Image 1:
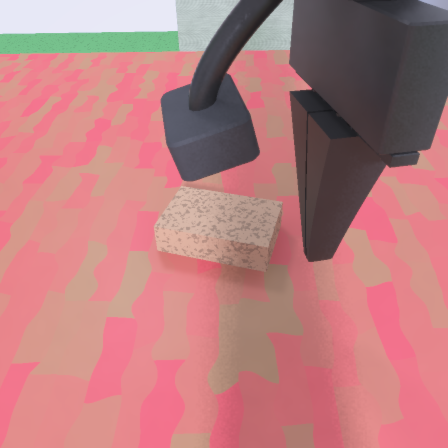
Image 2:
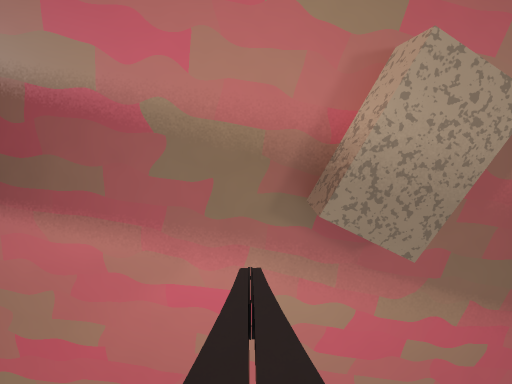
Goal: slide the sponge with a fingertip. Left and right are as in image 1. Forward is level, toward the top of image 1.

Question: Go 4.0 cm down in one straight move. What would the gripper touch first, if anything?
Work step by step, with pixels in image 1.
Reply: Path of the gripper's tip: (317, 257) to (311, 294)
Height above the table: 4.8 cm to 0.8 cm
Nothing is in the way.
Answer: Nothing
